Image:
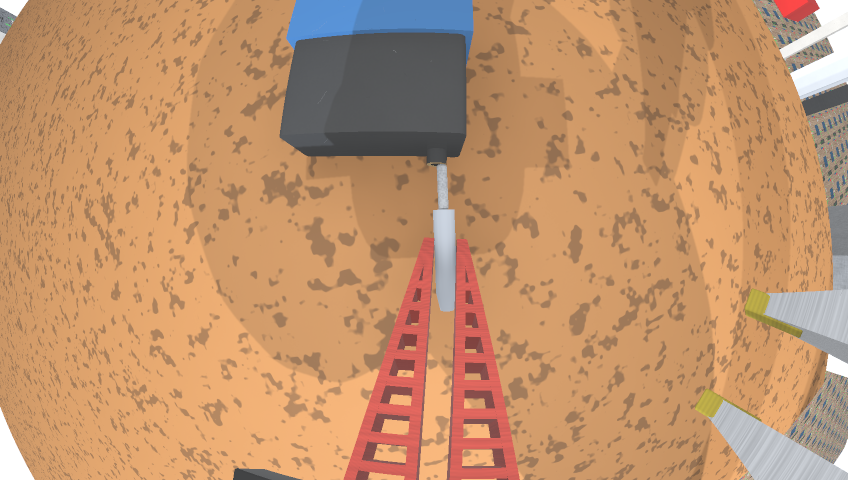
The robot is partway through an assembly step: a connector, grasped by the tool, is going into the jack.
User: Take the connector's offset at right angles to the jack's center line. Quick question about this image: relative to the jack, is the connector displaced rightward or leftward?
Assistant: It's displaced rightward.
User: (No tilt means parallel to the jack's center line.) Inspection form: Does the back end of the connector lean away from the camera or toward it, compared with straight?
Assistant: The back end leans 3° away from the camera.
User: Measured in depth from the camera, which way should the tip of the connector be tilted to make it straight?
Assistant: Away from the camera
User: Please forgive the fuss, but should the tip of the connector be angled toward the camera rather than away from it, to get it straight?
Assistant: No
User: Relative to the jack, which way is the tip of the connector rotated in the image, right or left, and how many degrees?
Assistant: Left, 4 degrees
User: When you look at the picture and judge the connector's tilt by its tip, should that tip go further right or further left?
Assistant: The tip should go further right.
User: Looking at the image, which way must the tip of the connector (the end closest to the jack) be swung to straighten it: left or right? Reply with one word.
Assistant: right
